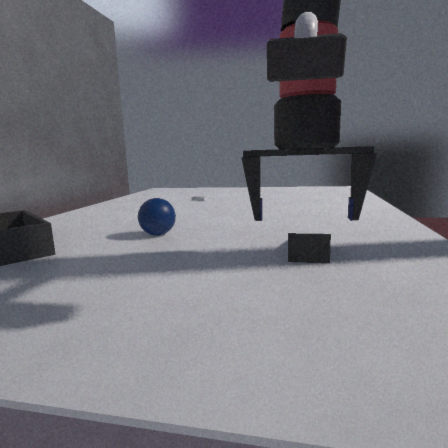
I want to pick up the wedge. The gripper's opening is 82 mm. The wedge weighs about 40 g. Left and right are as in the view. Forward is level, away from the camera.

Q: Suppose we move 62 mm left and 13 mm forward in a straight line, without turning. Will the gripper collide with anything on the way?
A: No.
